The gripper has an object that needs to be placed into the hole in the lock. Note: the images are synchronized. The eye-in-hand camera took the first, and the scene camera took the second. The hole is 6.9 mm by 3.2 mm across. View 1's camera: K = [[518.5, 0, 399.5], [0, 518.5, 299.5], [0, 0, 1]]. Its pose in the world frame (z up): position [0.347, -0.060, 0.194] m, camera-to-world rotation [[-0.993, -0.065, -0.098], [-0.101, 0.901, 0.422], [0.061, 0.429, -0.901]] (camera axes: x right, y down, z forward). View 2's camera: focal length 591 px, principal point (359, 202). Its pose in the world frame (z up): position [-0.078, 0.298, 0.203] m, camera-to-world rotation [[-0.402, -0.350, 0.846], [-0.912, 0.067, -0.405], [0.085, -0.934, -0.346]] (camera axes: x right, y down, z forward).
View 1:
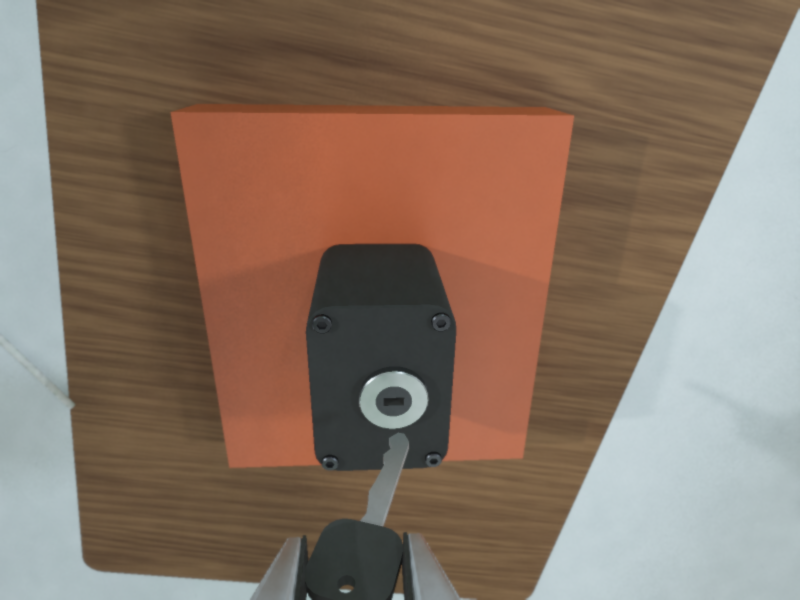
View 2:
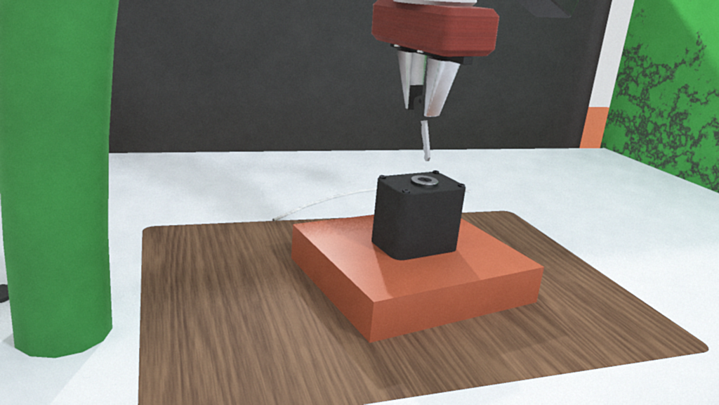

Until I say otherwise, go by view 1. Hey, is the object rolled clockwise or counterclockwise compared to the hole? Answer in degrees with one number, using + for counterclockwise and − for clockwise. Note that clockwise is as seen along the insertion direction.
-1
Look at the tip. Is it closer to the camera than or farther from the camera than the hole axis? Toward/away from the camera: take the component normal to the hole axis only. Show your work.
View 1: tip at (401, 436), hole at (393, 401)
View 2: tip at (427, 161), hole at (424, 179)
Let g be the gap along the axis, d the offset away from view 1's camera, and s the offset to the right in view 1
s ≈ 1.3 mm
In view 1 it looks 10.6 mm out along the axis: 0.6 g + 0.8 d - 0.01 s = 10.6
In view 2 it looks 15.4 mm out along the axis: 0.95 g - 0.2 d - 0.22 s = 15.4
Solving: g = 16.7 mm, d = 0.8 mm
Answer: Farther
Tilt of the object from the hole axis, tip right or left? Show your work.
Tip at (401, 436)
50 mm back along its center line: (346, 588)
If it were straight, that would be at (415, 588)
The difference has a component of 69.4 px left
At about 4.54 px/mm, that's 69.4 / 4.54 = 15.3 mm
Its tail end leans asin(15.3 / 50) = 18° that way, so its tip points right
Answer: Right
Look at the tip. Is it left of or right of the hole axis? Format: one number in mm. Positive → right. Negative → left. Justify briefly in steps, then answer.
Tip at (401, 436), hole at (393, 401)
Gap along the axis ≈ 16.6 mm
Pushed straight in, it lands at (398, 403)
Its miss has a component of 4.0 px right
Scale that way ≈ 2.99 px/mm
Offset = 4.0 / 2.99 = 1.3 mm
Answer: 1.3
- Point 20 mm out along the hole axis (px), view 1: (397, 442)
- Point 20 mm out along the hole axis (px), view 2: (427, 156)
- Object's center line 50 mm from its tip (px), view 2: (421, 100)
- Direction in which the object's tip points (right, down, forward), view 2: [0.10, 0.99, 0.11]
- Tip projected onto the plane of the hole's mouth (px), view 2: (424, 180)
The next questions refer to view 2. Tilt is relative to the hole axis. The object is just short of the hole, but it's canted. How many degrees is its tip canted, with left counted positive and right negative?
-13°
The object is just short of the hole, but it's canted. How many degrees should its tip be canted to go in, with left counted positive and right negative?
+13°
